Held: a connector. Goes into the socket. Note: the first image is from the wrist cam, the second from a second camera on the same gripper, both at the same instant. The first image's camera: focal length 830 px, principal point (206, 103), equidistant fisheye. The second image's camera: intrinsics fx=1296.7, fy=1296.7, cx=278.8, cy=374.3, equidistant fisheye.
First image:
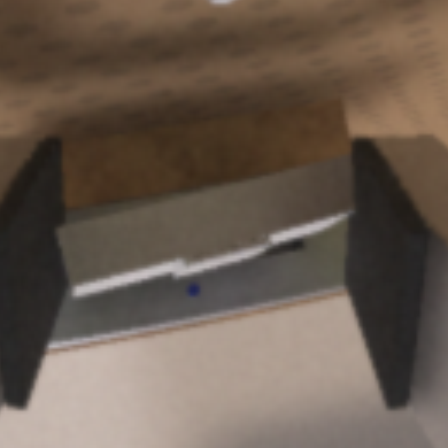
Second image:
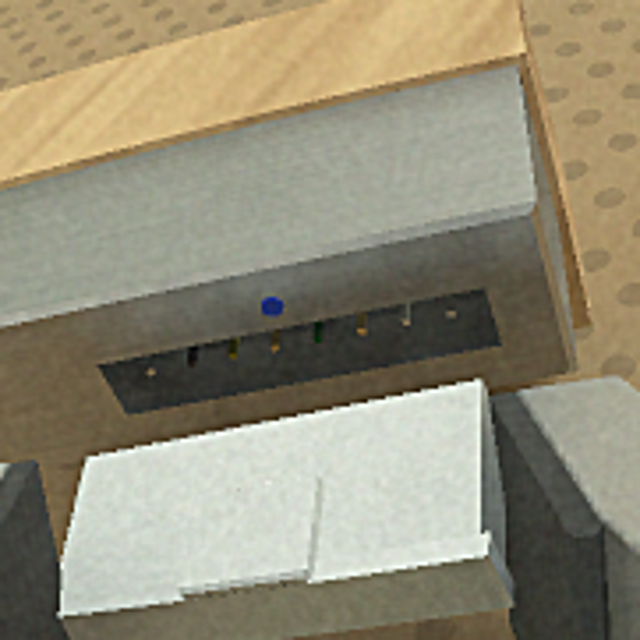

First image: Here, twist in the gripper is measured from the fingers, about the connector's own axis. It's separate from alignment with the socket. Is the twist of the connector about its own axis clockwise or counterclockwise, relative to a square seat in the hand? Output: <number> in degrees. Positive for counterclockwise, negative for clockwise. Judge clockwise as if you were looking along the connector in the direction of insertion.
17

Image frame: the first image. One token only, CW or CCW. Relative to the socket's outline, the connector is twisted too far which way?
CCW

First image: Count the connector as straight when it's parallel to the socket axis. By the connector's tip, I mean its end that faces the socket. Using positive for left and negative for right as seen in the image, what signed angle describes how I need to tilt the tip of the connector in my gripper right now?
-2°

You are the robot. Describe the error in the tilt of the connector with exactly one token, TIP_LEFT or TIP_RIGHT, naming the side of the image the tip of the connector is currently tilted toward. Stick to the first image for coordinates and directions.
TIP_LEFT
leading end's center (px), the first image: (194, 241)
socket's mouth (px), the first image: (185, 248)
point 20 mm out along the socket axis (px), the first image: (203, 232)
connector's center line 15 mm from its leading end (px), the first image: (215, 221)
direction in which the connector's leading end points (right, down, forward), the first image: [-0.19, 0.32, 0.93]
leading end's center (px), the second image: (288, 442)
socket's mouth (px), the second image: (295, 355)
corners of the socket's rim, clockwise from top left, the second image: (96, 365), (485, 287), (502, 345), (127, 415)
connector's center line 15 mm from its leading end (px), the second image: (268, 590)
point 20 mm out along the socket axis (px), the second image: (280, 528)
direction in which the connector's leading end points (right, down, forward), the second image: [0.11, -0.74, 0.66]
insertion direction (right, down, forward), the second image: [0.07, -0.71, 0.70]
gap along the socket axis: 11 mm
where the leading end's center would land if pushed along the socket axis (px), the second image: (295, 354)
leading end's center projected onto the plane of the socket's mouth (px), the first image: (184, 249)
